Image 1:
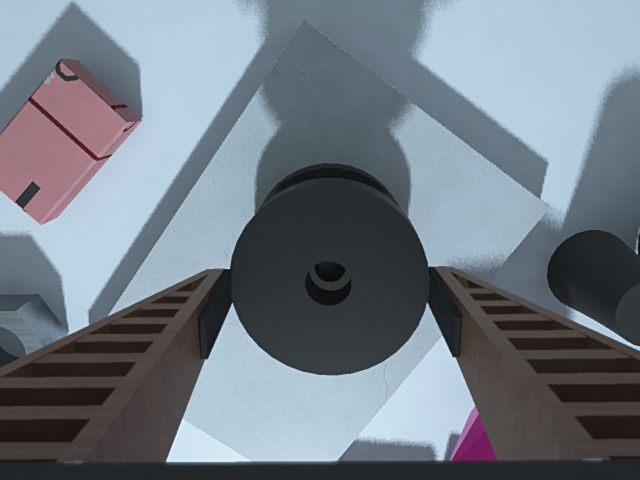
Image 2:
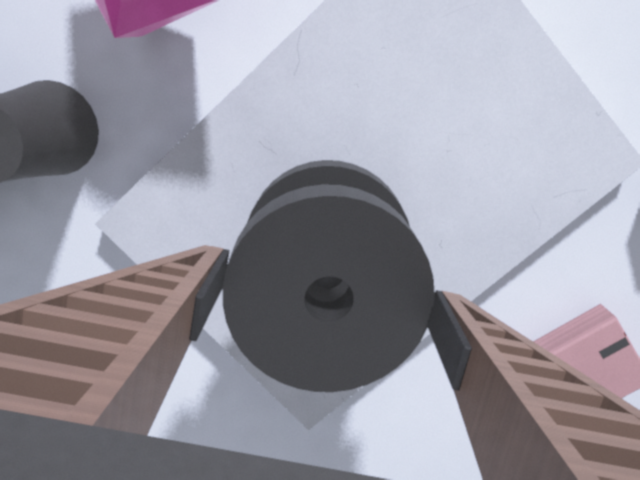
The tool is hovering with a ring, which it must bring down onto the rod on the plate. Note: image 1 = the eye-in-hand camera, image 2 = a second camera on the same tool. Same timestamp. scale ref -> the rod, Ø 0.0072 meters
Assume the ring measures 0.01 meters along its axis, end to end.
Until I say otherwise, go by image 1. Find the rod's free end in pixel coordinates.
(330, 267)
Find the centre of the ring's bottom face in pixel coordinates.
(330, 269)
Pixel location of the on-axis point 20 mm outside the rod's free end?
(330, 298)
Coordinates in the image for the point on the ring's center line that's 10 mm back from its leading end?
(328, 283)
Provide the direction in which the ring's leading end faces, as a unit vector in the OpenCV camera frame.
[0.07, -0.23, 0.97]
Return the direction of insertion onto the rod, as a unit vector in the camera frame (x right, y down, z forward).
[0.01, -0.25, 0.97]
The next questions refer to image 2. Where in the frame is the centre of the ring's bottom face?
(326, 280)
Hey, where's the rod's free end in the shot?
(327, 273)
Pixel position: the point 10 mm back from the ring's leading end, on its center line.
(329, 299)
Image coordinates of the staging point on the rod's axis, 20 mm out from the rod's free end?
(327, 308)
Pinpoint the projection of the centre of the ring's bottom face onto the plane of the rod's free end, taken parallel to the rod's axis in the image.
(326, 275)
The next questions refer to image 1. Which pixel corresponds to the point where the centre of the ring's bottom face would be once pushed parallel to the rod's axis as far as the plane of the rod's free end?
(330, 265)
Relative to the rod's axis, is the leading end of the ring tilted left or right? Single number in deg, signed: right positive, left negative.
3
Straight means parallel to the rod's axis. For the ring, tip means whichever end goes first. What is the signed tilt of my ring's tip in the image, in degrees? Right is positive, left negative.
3°
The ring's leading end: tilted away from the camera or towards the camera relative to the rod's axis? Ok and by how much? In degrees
Away, 1°
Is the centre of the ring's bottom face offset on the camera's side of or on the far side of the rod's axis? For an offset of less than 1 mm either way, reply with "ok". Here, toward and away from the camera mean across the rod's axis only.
ok
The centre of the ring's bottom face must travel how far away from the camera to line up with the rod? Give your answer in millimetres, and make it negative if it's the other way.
0.5
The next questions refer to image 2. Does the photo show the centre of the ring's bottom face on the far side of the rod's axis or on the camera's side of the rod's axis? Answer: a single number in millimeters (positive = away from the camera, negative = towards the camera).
0.5
